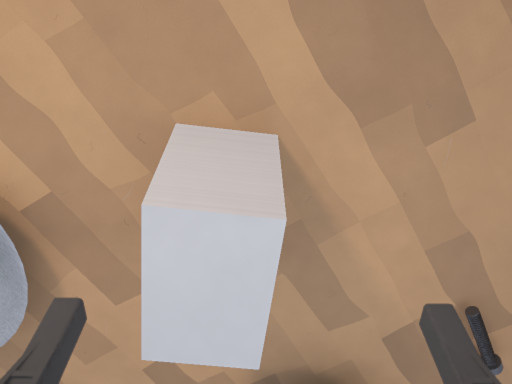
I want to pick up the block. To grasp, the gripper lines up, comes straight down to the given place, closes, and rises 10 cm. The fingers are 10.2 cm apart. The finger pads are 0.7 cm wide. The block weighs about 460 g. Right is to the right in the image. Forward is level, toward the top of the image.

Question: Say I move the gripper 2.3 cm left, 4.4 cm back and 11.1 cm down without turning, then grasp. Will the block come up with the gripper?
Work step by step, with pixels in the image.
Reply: Open fingertips: (123, 226) and (305, 229)
Their height above the table: 3.8 cm
Way in: clear.
The fingers overlap it by 5.4 cm from their tips.
Width at the pads: 6.0 cm
Once gripped, the pads press on it about 5° from head-on.
Weight: about 460 g
Center of mass: (214, 238), 0.2 cm horizontally from the middle of where it's gripped
The pads can hold that.
Answer: Yes
